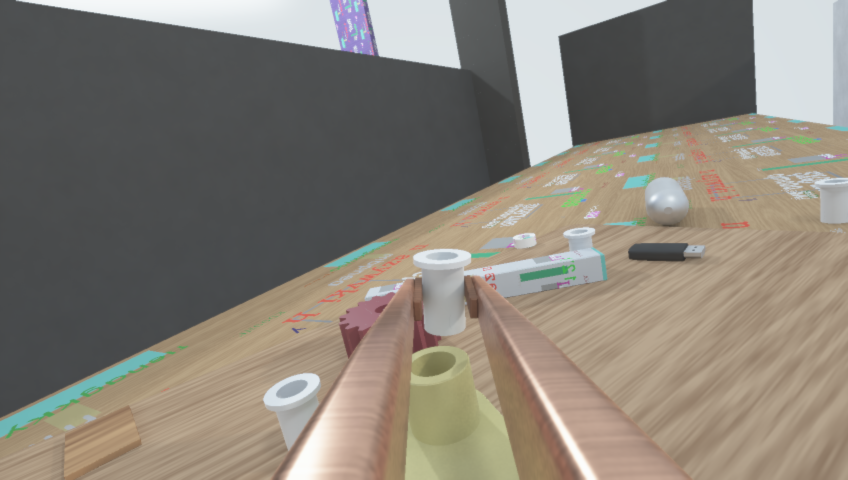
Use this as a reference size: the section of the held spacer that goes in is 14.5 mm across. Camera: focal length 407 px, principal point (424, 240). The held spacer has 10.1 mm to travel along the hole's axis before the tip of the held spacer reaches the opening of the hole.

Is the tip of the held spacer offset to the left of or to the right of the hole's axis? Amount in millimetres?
6.8 mm right
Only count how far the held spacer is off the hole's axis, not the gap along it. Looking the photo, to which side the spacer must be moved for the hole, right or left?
Left
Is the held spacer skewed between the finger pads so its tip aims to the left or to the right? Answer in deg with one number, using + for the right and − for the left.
0
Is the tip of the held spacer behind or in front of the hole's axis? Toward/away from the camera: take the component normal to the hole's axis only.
behind
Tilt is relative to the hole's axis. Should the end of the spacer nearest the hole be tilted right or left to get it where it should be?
right
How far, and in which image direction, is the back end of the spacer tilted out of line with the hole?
9° to the right
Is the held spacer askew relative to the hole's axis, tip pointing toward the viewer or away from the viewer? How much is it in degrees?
1° away
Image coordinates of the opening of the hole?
(432, 363)
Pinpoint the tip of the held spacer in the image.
(444, 326)
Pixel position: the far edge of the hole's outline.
(431, 352)
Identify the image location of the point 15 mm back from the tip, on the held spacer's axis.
(443, 286)
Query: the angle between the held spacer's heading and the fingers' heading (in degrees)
90
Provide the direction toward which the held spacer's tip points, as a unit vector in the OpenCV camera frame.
[0.05, 0.98, 0.21]
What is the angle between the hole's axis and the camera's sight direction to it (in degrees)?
62
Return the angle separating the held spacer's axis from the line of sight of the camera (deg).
66
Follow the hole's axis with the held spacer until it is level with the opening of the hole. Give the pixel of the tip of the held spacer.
(450, 352)
